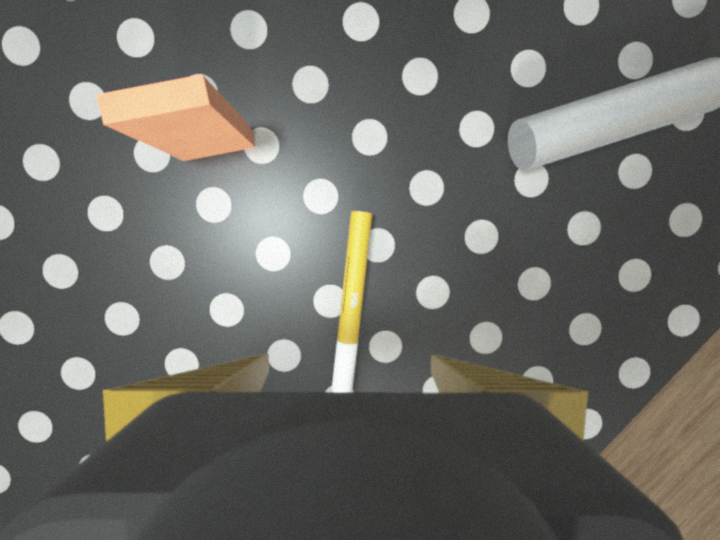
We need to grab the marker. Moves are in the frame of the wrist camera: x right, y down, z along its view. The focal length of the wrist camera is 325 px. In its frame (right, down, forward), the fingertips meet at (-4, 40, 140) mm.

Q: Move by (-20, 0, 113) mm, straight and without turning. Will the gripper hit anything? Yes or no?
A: No

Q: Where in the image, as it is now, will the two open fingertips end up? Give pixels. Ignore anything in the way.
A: (284, 321) and (374, 322)

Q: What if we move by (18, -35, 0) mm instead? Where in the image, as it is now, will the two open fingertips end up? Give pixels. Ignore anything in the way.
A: (310, 281) and (471, 283)

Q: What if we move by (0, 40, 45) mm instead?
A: (291, 410) and (413, 411)

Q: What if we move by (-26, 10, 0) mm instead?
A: (207, 385) and (370, 385)

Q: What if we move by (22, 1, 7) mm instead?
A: (321, 360) and (475, 361)
